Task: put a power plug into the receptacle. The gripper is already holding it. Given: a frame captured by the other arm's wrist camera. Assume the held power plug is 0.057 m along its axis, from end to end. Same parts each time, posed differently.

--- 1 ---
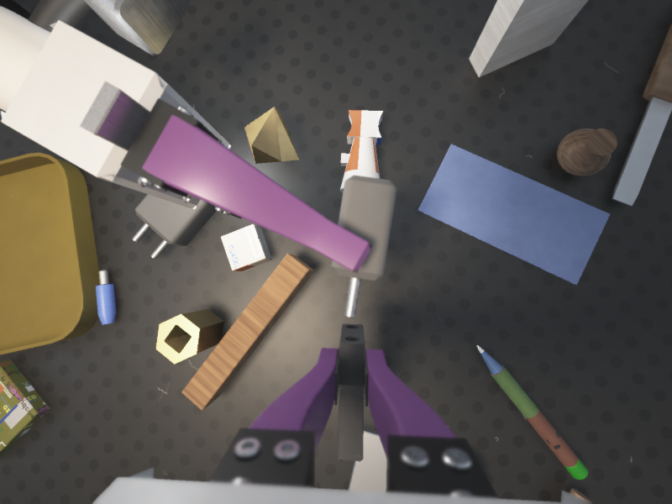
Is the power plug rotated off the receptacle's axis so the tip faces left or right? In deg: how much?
Left, 8.1 deg

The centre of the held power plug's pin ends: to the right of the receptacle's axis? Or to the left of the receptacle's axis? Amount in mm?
Left, 1 mm

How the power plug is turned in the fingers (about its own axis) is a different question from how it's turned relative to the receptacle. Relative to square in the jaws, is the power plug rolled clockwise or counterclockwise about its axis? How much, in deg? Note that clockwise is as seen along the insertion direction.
0.0 deg

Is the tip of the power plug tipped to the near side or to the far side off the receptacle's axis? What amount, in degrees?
Near side, 3.8 deg

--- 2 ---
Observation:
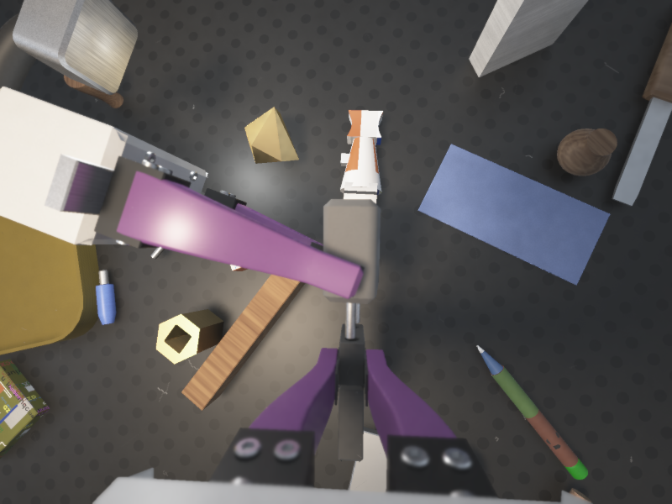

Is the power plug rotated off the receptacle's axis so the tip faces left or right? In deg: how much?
Left, 0.1 deg

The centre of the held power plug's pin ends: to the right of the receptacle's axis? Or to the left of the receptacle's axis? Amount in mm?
0 mm

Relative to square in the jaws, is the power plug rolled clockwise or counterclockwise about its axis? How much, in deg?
Clockwise, 6.4 deg

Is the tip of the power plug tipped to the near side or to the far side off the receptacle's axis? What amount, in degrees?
Far side, 4.6 deg

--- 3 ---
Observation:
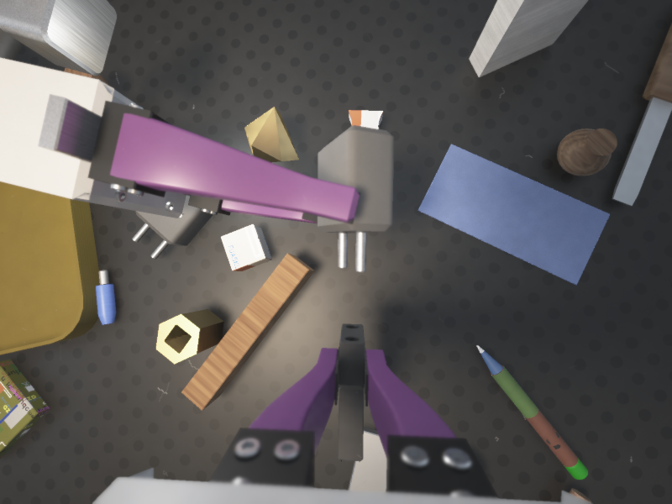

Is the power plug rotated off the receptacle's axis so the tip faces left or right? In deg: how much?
0.0 deg

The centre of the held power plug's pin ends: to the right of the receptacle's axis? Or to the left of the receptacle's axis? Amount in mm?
Left, 1 mm

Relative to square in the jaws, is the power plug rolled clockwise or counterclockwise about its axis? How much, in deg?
Counterclockwise, 25.8 deg

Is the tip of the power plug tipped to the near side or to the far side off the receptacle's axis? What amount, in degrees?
0.0 deg

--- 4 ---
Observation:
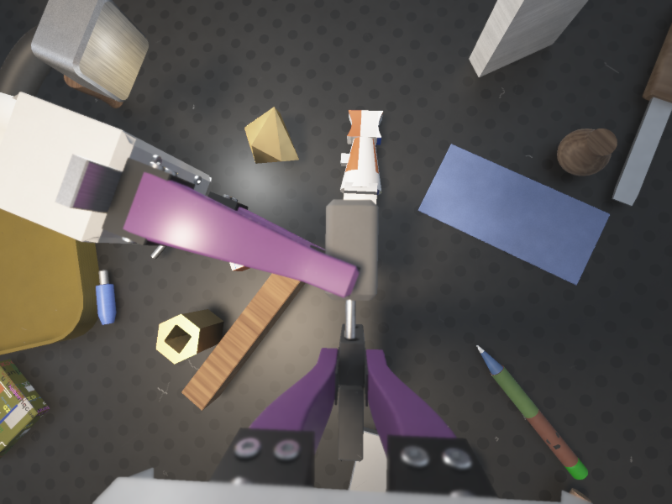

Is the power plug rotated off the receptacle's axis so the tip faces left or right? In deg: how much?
0.0 deg

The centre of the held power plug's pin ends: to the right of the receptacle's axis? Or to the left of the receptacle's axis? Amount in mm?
Left, 1 mm

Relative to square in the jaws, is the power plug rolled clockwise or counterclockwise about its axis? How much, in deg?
Counterclockwise, 1.3 deg

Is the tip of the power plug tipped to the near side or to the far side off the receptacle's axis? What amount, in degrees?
Near side, 2.0 deg
